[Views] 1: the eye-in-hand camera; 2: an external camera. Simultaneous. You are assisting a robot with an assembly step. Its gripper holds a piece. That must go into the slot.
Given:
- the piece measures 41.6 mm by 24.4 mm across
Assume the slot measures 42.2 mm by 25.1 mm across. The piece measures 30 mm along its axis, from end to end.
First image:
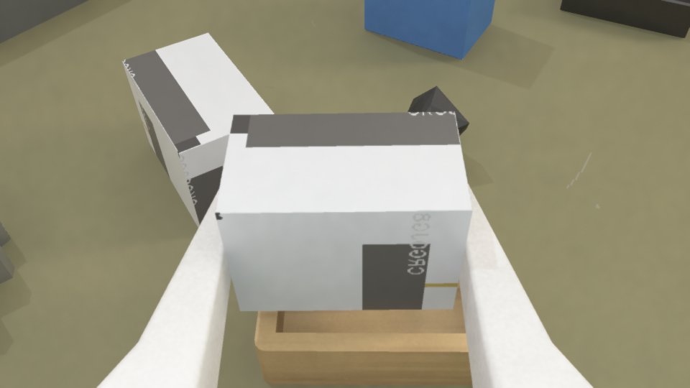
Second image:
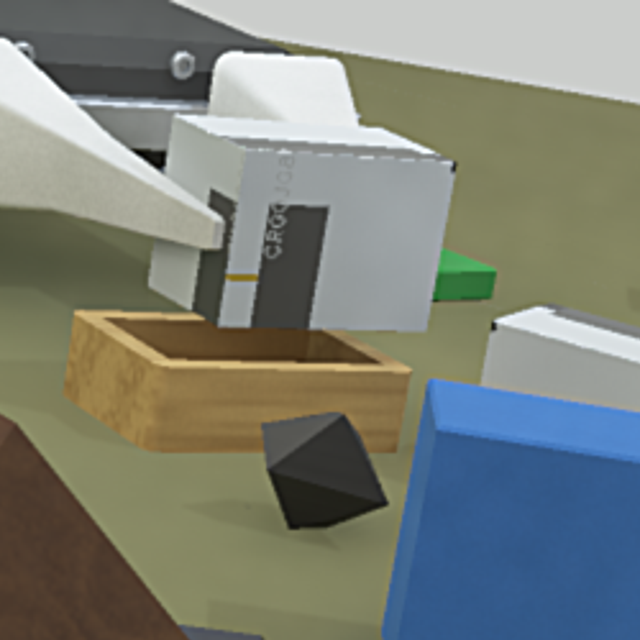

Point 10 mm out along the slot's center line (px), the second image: x=253, y=284
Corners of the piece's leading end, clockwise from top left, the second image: x=147, y=286, x=351, y=293, x=425, y=332, x=217, y=326
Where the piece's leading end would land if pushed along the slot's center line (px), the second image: x=281, y=343
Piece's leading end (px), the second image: x=287, y=309
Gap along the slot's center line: 6.1 mm
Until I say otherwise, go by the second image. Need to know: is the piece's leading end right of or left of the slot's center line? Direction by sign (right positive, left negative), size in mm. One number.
6.5
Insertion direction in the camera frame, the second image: [-0.17, 0.92, 0.35]
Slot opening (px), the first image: x=378, y=281
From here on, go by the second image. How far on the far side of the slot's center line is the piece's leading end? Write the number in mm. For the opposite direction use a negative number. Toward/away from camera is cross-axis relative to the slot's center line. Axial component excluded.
2.7
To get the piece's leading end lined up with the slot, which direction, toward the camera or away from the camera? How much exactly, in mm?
Toward, 2.7 mm
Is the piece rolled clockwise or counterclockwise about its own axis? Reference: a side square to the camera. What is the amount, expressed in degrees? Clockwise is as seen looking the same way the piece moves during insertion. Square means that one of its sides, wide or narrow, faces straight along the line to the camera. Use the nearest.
Counterclockwise, 33.0°
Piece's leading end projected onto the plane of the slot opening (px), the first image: x=346, y=277
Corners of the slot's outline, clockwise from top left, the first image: x=285, y=235, x=470, y=235, x=485, y=333, x=275, y=332
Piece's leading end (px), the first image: x=346, y=260
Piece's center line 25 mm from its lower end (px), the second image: x=311, y=165
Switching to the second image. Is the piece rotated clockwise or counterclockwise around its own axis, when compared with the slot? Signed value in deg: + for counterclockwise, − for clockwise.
0.9
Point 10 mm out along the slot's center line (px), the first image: x=380, y=253
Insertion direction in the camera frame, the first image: [0.02, 0.68, 0.74]
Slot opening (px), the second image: x=243, y=341
